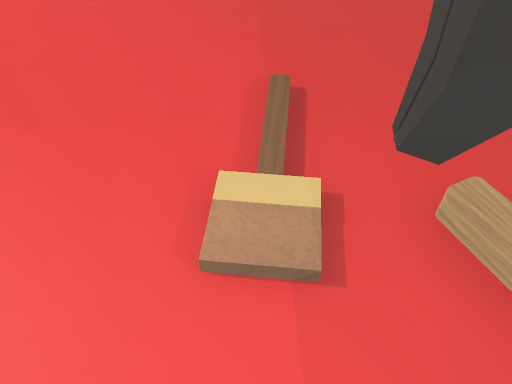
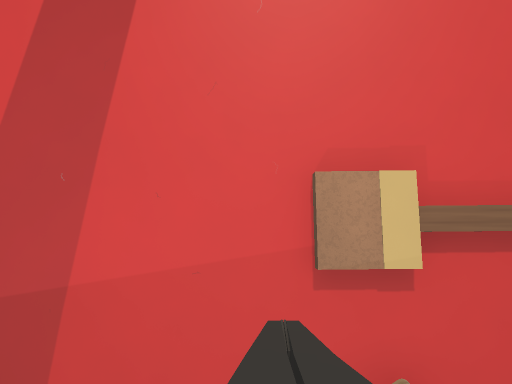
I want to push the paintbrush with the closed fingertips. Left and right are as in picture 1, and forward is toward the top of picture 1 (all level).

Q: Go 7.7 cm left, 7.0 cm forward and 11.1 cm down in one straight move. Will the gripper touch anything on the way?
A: No
